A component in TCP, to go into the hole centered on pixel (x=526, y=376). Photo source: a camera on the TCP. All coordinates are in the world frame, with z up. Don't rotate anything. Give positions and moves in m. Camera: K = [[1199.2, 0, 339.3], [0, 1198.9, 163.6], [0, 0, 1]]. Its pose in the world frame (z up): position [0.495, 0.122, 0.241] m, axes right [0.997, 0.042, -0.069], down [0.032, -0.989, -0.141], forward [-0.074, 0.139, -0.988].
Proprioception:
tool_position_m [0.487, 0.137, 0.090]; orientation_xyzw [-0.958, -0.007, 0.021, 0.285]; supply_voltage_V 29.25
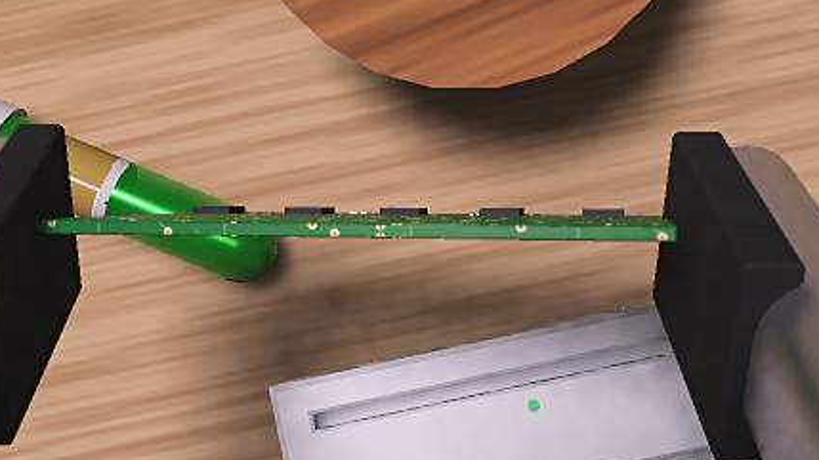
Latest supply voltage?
29.25 V
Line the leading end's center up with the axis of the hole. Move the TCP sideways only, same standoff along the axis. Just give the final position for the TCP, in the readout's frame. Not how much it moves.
[0.504, 0.113, 0.090]
